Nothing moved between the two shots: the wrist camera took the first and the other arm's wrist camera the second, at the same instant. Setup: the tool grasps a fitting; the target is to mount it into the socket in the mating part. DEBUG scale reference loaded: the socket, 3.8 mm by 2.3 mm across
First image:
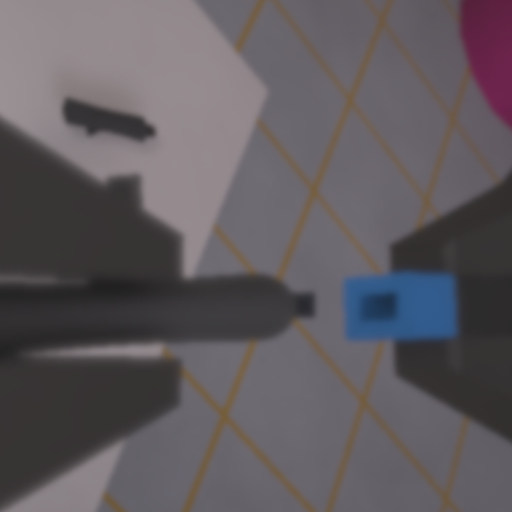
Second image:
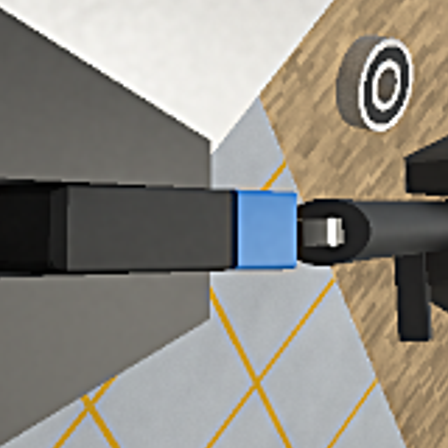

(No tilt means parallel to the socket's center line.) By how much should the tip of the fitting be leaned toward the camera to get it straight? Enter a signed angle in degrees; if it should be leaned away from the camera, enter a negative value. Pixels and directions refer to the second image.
-3.1°

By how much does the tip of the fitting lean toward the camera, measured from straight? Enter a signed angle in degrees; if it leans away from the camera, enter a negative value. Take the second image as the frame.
3.1°
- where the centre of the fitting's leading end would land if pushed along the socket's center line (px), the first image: (348, 305)

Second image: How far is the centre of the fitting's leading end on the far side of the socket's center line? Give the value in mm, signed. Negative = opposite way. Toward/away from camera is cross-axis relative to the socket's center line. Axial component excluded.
+3.0

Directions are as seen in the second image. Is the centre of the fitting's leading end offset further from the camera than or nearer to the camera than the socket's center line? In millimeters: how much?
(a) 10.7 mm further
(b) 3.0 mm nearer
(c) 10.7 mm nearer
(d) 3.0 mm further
d
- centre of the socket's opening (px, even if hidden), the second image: (257, 230)

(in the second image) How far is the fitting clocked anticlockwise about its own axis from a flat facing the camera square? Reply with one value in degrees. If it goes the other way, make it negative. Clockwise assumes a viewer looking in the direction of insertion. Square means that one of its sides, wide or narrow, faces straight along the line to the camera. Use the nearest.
-0.2
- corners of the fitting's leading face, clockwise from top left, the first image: (282, 293), (316, 292), (316, 317), (283, 317)
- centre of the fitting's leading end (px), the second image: (284, 234)

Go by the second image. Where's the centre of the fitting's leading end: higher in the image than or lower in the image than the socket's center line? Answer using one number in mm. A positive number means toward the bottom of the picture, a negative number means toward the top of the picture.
+0.3

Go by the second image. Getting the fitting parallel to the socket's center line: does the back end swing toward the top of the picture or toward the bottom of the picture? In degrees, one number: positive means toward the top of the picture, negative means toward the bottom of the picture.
-1.8
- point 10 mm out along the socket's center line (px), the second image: (335, 230)
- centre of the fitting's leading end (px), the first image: (299, 305)
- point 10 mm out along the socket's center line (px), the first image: (310, 306)

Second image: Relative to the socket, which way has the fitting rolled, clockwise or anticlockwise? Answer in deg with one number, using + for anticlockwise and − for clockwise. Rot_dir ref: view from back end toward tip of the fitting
-3.2
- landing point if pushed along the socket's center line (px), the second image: (225, 234)
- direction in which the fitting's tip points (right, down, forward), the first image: [0.70, -0.04, 0.71]
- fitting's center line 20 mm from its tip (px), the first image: (128, 312)
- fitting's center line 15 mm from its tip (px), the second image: (380, 229)

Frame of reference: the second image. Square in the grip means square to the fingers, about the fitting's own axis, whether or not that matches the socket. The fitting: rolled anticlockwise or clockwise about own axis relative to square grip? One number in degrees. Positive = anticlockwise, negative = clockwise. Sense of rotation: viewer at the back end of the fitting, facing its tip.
+0.5
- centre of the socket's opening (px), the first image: (378, 307)
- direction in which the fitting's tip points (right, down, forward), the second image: [-0.61, 0.02, -0.79]

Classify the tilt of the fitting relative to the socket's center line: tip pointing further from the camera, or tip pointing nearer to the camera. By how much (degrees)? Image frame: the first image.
3.0° nearer

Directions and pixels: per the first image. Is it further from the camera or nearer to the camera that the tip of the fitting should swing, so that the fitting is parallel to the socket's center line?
further

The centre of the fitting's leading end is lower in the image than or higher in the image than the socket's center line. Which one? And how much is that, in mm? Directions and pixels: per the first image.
0.1 mm higher
